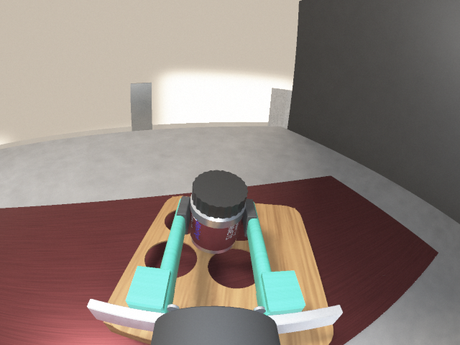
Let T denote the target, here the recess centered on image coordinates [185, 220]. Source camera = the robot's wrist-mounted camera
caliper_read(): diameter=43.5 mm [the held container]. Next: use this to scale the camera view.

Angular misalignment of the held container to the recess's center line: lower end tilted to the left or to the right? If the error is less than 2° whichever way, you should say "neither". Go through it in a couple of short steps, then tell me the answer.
Lower end at [213, 235]
50 mm back along its center line: [218, 196]
If it were straight, that would be at [214, 188]
The difference has a component of 3.2 px to the right
At about 1.27 px/mm, that's 3.2 / 1.27 = 2.5 mm
Its top leans asin(2.5 / 50) = 3° that way, so its lower end points to the left
Answer: Left
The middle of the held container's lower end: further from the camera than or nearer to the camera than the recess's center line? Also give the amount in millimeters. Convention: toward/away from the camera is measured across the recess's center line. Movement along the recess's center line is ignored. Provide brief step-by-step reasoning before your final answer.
Lower end at [213, 235], recess at [185, 220]
Gap along the axis ≈ 6.2 mm
Pushed straight in, it lands at [212, 240]
Its miss has a component of 20.2 px nearer to the camera
Scale that way ≈ 0.63 px/mm
Offset = 20.2 / 0.63 = 32.1 mm
Answer: 32.1 mm nearer
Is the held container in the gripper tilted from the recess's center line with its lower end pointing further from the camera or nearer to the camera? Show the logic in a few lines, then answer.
If it were straight, the held container would be seen about 49° from end-on
It's seen about 36° from end-on
Its top leans 49 - 36 = 13° nearer to the camera, so its lower end points further from the camera
Answer: Further
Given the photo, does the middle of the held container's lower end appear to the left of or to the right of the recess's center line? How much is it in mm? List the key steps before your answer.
Lower end at [213, 235], recess at [185, 220]
Gap along the axis ≈ 6.2 mm
Pushed straight in, it lands at [212, 240]
Its miss has a component of 26.5 px to the right
Scale that way ≈ 0.99 px/mm
Offset = 26.5 / 0.99 = 26.8 mm
Answer: 26.8 mm right
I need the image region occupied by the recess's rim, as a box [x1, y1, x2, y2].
[164, 207, 207, 234]
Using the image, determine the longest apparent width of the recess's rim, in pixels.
43
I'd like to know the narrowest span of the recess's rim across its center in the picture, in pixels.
26
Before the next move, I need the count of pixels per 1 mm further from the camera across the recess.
0.6
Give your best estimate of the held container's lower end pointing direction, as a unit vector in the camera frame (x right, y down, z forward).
[-0.14, 0.79, 0.60]
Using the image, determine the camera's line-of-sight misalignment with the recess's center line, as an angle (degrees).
53
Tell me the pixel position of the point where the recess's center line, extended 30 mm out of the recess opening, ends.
[184, 195]
